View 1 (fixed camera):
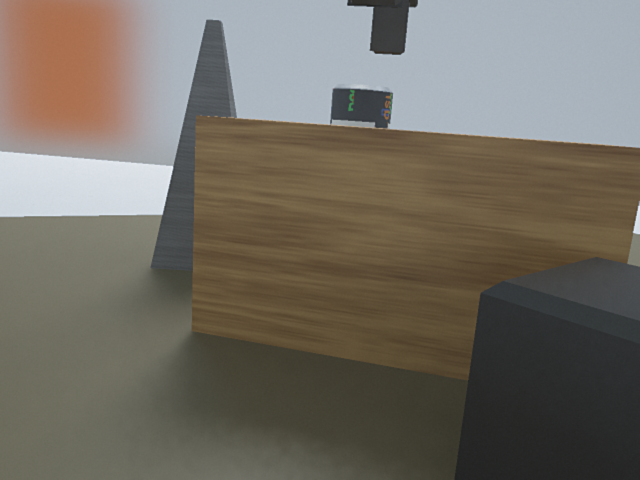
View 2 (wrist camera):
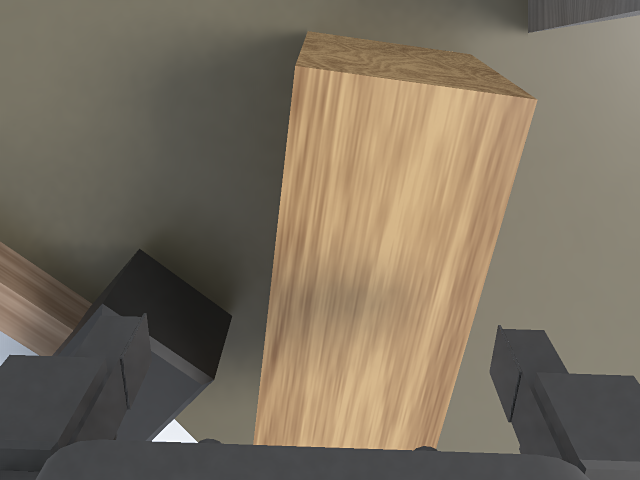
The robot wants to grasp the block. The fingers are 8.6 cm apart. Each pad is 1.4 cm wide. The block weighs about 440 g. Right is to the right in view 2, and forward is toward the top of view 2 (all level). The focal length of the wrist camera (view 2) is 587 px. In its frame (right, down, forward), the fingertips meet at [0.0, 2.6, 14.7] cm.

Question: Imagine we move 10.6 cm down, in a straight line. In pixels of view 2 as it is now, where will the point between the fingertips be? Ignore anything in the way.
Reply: [325, 192]

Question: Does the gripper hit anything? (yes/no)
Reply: yes
